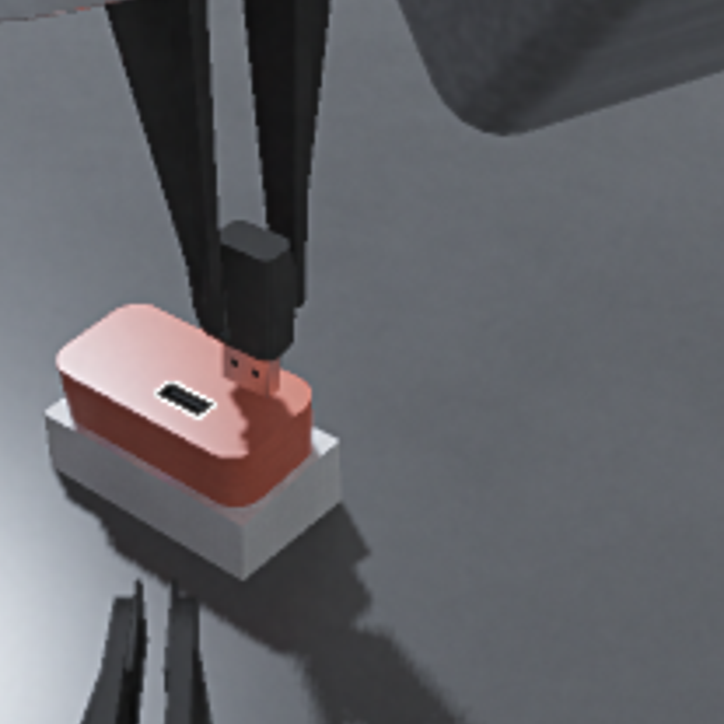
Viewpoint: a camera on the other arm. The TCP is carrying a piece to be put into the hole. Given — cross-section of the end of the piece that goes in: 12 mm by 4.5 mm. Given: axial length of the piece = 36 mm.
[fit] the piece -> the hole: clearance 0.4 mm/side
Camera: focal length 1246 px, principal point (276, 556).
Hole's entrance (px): (184, 399)
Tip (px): (251, 382)
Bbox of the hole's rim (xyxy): [154, 381, 215, 417]
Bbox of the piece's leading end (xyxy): [221, 366, 280, 400]
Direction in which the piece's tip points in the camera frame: [-0.02, 0.65, 0.76]
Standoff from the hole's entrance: 2.0 mm
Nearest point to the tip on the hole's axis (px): (183, 392)
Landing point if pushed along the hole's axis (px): (251, 390)
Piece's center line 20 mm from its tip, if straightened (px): (244, 305)
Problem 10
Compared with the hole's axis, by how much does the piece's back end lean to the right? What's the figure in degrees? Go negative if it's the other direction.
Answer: 3.9
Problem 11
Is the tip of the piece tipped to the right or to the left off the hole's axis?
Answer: Left
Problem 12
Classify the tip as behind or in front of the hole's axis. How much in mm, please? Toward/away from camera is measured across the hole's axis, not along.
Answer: 0.7 mm behind
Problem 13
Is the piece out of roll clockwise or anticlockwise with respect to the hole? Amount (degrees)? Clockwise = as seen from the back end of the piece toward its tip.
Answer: 4.7° anticlockwise
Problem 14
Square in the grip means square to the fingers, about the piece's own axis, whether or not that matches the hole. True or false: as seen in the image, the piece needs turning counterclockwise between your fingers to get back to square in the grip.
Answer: False
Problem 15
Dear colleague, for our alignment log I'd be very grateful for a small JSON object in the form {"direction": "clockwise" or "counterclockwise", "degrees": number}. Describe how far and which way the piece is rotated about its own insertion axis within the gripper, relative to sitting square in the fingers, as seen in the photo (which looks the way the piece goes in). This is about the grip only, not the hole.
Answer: {"direction": "counterclockwise", "degrees": 27.4}
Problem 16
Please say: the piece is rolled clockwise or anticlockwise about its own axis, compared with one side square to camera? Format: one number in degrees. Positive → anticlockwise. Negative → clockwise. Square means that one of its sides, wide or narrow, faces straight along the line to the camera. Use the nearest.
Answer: -35.1
